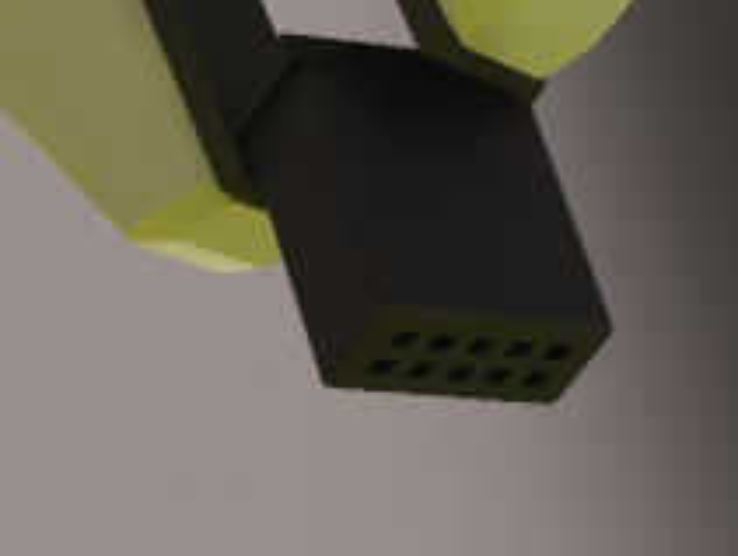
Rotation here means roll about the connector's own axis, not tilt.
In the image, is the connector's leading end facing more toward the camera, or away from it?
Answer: Toward
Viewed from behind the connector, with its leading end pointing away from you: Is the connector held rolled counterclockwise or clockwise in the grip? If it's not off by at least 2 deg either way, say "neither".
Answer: Clockwise
